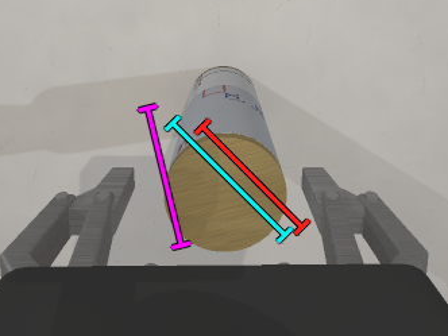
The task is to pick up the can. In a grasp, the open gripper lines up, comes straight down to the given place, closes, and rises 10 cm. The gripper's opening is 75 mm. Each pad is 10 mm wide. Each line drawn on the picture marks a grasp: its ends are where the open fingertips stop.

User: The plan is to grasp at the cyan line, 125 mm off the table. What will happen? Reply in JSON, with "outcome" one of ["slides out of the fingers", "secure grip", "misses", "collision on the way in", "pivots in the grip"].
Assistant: {"outcome": "secure grip"}
